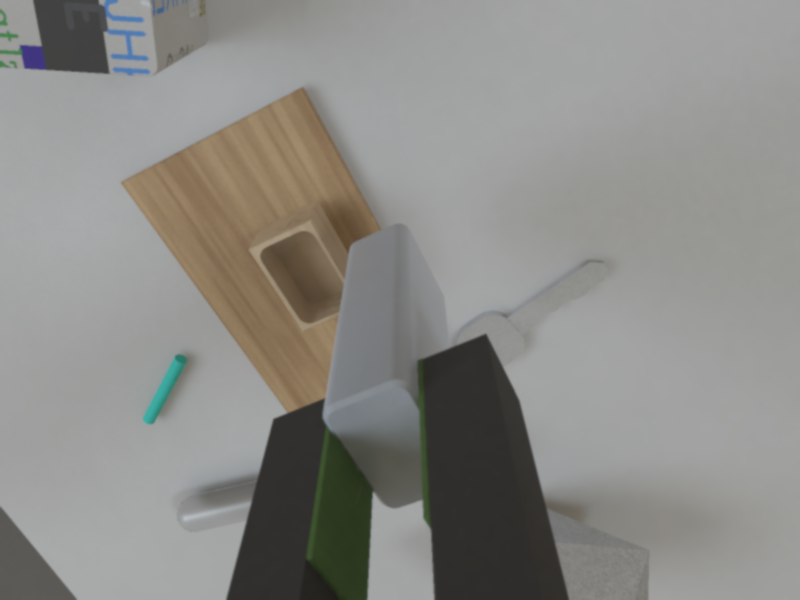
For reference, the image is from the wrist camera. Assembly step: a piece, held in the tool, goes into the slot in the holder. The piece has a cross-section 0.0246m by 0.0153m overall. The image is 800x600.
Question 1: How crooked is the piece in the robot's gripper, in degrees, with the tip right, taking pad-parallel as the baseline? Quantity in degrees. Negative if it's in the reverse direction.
0

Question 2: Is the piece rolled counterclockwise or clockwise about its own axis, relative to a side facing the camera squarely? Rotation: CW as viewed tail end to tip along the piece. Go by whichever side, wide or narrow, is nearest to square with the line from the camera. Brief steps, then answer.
Across its tip, its midline runs from (372, 285) to (423, 263)
Square to the camera, that would run from (369, 273) to (426, 274)
So it's rolled about 27° counterclockwise
Answer: Counterclockwise

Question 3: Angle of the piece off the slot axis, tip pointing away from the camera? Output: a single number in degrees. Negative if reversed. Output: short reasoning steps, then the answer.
If it were straight, the piece would be seen about 27° from end-on
It's seen about 27° from end-on
Its tail end leans 27 - 27 = 0°
Answer: 0

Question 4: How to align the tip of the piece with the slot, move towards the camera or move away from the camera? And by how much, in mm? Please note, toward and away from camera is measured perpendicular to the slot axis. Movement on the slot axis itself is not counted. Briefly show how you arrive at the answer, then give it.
Tip at (398, 274), slot at (306, 278)
Gap along the axis ≈ 16.3 mm
Pushed straight in, it lands at (398, 245)
Its miss has a component of 46.4 px towards the camera
Scale that way ≈ 3.39 px/mm
Offset = 46.4 / 3.39 = 13.7 mm
Answer: Away, 13.7 mm
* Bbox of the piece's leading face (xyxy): [350, 222, 443, 321]
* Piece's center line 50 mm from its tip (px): (396, 404)
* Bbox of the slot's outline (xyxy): [255, 226, 355, 326]
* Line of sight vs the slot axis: 28 degrees
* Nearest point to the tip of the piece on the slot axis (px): (298, 309)
